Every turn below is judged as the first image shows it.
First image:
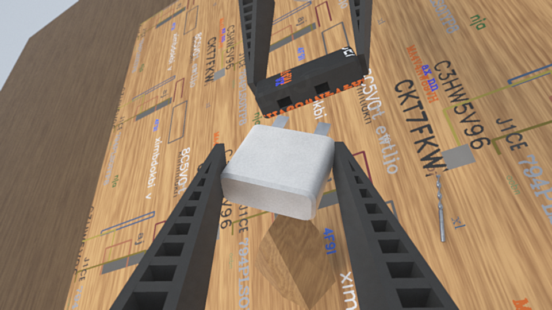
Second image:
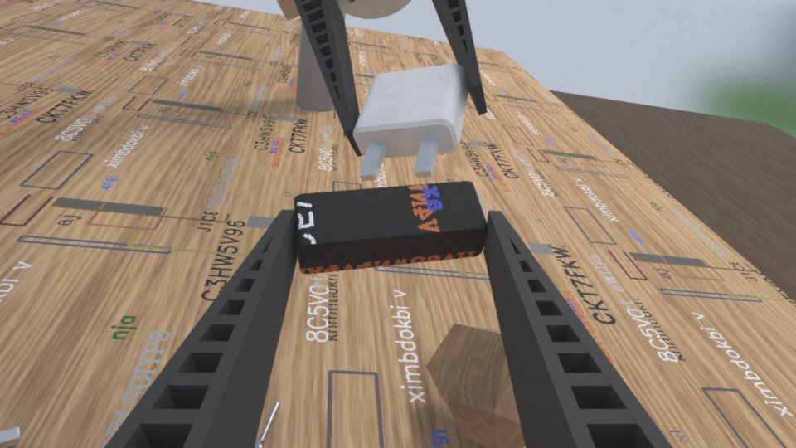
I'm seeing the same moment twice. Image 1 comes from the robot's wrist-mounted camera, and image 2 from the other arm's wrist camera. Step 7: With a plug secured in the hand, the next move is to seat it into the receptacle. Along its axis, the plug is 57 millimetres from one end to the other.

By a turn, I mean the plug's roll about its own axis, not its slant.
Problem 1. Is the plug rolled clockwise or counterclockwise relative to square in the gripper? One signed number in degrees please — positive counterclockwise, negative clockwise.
1
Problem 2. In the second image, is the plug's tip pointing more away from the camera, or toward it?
toward
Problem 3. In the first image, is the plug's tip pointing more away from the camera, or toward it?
away
